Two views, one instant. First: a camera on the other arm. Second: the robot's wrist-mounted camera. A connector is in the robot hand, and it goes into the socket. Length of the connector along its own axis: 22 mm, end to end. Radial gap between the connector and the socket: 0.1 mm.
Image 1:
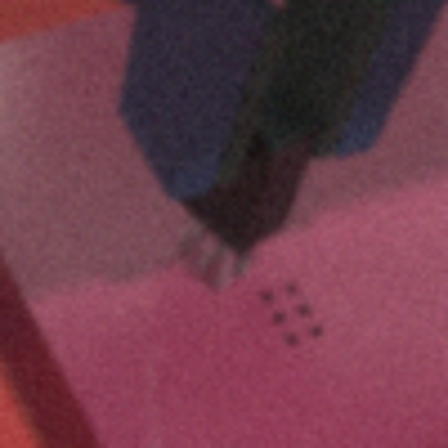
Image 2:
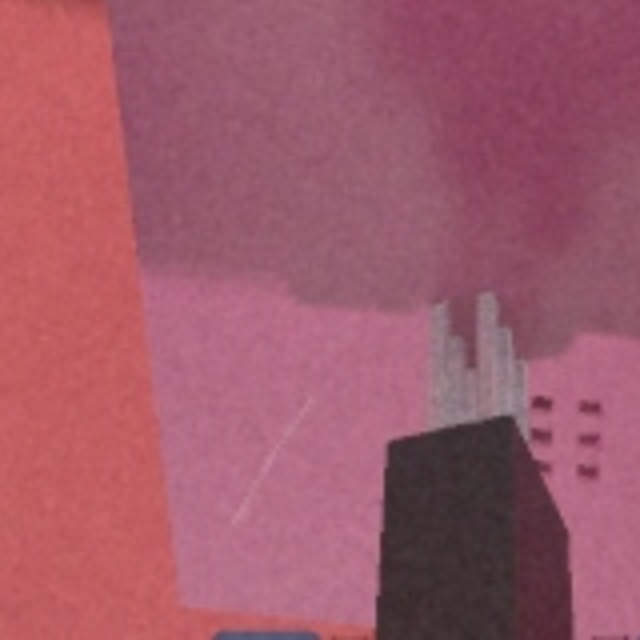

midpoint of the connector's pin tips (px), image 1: [211, 262]
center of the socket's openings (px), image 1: [291, 313]
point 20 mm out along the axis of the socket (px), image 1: [328, 183]
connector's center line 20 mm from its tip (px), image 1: [260, 122]
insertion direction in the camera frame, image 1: [-0.02, 0.54, 0.84]
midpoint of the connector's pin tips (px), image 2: [479, 337]
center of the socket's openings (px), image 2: [565, 439]
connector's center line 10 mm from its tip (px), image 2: [479, 545]
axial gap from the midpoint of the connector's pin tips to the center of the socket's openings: 0 mm
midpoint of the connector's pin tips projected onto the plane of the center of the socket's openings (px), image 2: [480, 331]
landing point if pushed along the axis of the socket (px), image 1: [211, 264]

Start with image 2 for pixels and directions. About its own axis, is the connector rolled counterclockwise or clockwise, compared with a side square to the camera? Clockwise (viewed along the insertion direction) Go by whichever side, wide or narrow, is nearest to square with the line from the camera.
counterclockwise

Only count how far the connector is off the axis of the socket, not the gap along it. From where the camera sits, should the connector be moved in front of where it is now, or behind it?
behind

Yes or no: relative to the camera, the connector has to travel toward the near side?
No

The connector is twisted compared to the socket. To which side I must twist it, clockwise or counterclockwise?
Clockwise

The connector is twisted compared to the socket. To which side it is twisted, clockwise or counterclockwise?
Counterclockwise

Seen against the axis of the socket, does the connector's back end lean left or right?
right

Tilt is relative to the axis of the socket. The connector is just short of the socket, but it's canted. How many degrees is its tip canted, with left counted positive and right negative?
+5°

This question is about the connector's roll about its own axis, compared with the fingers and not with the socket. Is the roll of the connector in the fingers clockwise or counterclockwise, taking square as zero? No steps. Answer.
counterclockwise
